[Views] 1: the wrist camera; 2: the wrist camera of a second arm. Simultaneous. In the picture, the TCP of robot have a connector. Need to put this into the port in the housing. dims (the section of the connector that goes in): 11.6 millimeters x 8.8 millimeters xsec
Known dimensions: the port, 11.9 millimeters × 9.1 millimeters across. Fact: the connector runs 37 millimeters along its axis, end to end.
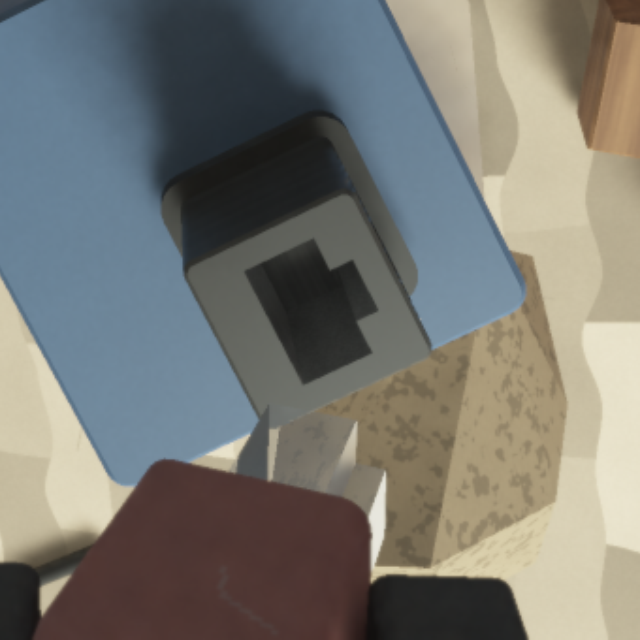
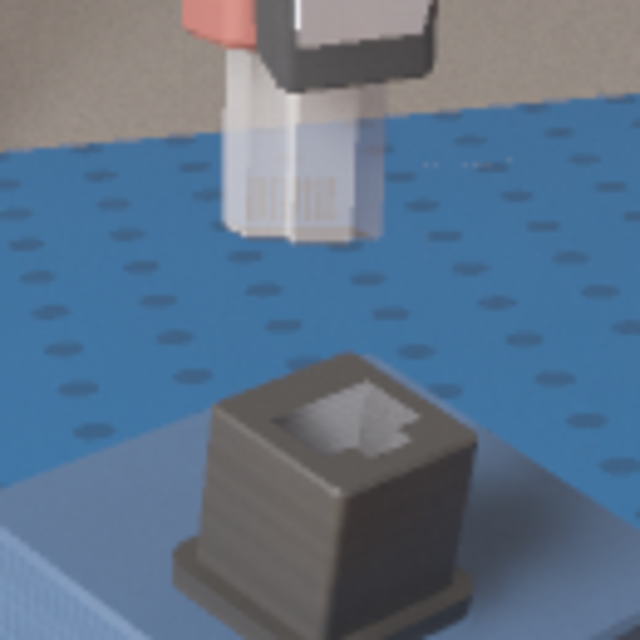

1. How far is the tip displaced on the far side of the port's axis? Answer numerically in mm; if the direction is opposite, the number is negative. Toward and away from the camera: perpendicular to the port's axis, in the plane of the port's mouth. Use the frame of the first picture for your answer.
5.0
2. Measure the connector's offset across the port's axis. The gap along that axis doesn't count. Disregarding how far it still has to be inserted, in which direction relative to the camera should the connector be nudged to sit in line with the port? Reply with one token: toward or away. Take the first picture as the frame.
toward
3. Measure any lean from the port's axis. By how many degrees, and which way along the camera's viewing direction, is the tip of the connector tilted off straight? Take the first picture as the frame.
7° away from the camera
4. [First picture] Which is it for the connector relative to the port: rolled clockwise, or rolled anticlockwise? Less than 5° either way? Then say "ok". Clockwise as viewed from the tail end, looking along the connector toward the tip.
clockwise
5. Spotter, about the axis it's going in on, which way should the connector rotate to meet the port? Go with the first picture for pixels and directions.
Counterclockwise
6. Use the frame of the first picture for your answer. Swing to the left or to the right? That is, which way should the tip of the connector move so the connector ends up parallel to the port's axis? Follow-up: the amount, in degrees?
left, 20°
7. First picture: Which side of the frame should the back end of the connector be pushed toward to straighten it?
Right
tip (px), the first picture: (311, 484)
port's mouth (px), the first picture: (308, 312)
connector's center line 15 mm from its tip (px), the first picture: (255, 605)
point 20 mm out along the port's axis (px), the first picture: (341, 434)
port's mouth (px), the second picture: (346, 418)
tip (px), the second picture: (301, 233)
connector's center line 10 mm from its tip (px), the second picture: (305, 108)
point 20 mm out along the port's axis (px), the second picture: (376, 211)
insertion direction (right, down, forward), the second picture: [-0.17, 0.75, 0.65]
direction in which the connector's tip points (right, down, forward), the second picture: [-0.06, 0.93, 0.36]
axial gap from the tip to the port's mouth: 17.2 mm
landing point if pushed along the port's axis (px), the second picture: (279, 410)
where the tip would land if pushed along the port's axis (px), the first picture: (288, 372)
